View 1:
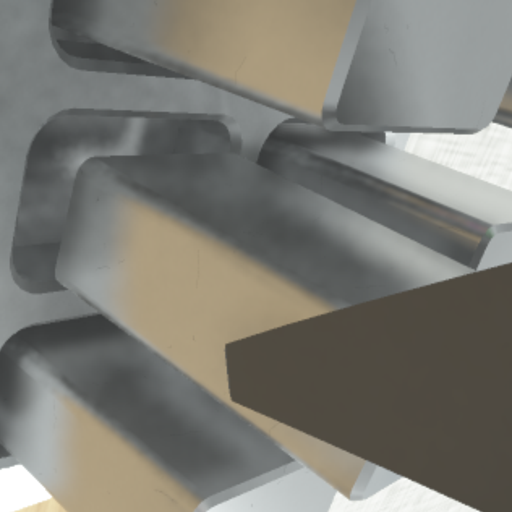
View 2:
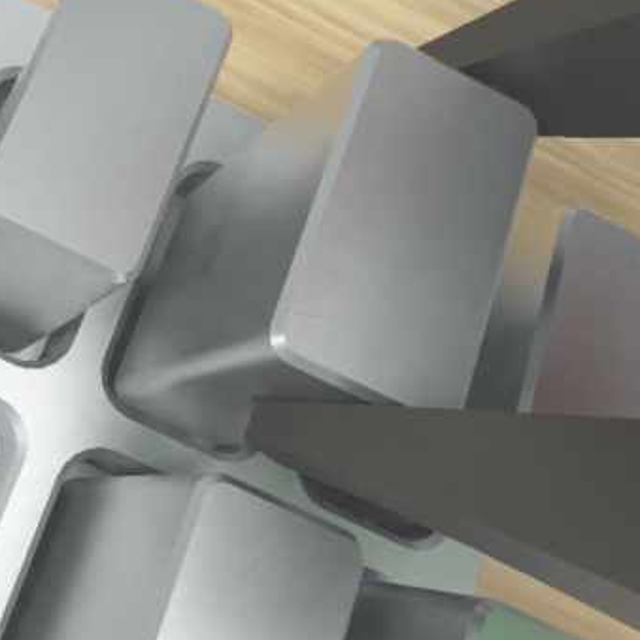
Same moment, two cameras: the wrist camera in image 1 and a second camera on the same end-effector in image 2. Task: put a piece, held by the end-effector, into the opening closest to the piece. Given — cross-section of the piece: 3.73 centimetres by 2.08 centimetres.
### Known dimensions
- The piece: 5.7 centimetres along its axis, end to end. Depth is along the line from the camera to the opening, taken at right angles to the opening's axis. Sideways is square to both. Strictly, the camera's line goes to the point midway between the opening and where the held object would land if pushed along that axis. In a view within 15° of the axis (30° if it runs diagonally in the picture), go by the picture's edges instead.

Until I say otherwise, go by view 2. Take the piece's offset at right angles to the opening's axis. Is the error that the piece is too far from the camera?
No
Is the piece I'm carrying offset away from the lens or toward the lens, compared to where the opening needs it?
It's offset toward the lens.
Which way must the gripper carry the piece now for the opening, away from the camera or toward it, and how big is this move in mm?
Away from the camera, 2.9 mm.
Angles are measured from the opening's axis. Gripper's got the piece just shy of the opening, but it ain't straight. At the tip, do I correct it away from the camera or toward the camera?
Toward
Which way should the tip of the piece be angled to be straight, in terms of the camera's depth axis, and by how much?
Toward the camera, 3°
